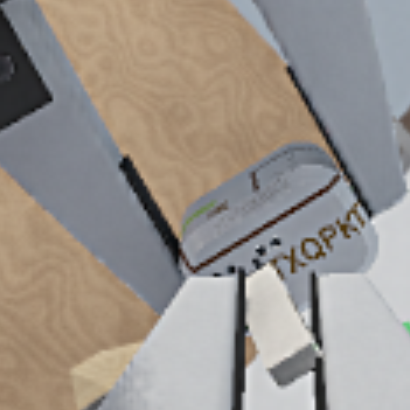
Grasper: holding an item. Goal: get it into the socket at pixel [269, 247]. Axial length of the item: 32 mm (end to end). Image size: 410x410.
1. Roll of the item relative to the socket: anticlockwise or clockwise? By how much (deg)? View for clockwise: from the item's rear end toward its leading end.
Hard to tell from this view: probably between 19° clockwise and 20° anticlockwise. A closer look or another angle would help.
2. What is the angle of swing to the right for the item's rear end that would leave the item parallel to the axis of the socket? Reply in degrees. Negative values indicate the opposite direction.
-6
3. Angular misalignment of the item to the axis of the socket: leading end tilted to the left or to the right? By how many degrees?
left, 6°
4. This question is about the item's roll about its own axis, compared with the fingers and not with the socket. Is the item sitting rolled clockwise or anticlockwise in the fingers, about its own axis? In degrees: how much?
Can't tell exactly from this view: somewhere between 6° anticlockwise and 44° anticlockwise. A closer look or another angle would help.
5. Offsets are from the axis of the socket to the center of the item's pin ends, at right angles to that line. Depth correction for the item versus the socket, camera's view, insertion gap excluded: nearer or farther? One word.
farther
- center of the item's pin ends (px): (248, 265)
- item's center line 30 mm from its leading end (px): (293, 358)
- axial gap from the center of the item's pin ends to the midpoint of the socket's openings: 10.0 mm
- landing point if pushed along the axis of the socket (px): (244, 240)
